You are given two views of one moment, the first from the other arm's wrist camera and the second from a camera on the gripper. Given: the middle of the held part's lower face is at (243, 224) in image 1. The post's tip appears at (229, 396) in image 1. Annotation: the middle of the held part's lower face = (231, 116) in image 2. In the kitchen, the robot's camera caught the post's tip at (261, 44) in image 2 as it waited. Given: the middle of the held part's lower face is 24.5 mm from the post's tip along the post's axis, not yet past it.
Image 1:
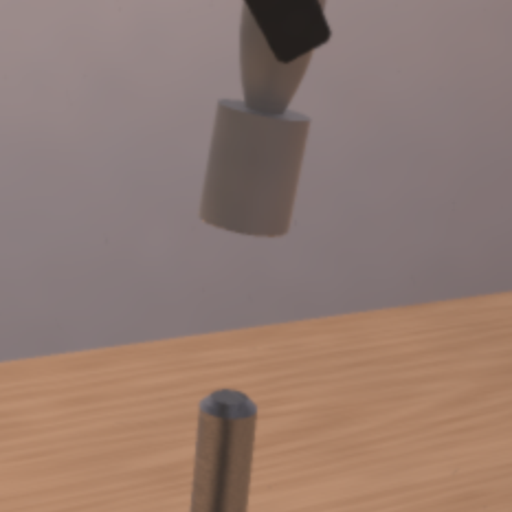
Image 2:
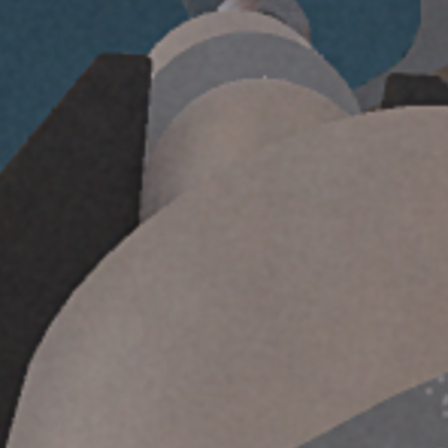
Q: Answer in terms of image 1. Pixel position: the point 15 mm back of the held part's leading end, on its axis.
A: (262, 119)
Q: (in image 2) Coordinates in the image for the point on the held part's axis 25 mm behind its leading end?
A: (256, 192)
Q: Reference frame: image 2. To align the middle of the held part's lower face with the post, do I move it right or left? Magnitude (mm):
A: 5.0 mm right
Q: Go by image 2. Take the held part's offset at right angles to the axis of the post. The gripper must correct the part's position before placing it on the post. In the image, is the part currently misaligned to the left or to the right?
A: To the left
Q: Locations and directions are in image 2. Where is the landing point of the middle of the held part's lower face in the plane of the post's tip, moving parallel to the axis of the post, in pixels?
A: (198, 41)
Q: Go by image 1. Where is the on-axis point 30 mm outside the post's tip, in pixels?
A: (248, 196)
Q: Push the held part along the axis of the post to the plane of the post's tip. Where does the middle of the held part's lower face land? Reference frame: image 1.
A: (228, 382)
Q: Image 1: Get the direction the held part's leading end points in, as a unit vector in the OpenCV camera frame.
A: [-0.19, 0.94, 0.30]
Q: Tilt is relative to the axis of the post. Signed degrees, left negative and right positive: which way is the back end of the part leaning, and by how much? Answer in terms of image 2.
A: -3°
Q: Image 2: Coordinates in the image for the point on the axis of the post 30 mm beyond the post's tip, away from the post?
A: (324, 142)
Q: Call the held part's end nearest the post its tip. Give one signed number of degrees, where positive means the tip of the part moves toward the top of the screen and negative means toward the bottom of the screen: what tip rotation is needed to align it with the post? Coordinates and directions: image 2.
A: 6
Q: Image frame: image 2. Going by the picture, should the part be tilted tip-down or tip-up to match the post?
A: tip-up
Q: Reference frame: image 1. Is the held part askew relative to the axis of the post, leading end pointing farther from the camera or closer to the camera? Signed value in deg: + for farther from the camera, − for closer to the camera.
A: -4
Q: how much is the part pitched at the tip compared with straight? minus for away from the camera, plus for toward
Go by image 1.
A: +4°
